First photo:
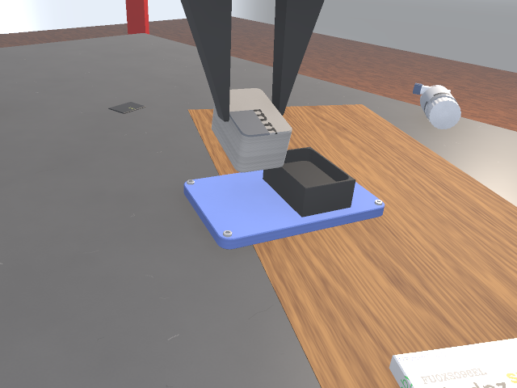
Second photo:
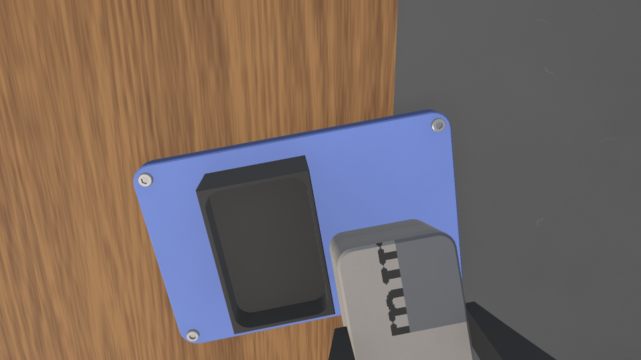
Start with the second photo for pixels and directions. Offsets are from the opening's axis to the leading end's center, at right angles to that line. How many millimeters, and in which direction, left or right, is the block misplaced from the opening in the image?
38.2 mm, right
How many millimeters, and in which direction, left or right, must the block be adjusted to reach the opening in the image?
38.2 mm, left
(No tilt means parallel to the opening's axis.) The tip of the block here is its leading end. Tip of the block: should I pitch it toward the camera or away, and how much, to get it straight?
Toward, 14°
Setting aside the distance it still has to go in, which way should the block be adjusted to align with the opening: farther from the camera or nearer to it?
Nearer
